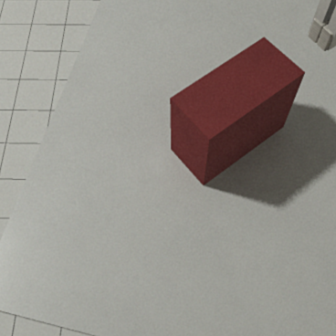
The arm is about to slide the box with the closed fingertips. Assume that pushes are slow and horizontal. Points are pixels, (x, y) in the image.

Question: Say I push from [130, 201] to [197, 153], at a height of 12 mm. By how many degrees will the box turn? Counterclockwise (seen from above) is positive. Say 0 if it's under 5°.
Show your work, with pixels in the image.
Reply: In the image, it goes mostly right.
The center of mass is at [232, 114]. Projected to the push's height, it's at [229, 129].
The push's line passes through the center of mass.
Pushing right, through the center of mass, slides it with almost no turn.
Answer: 0
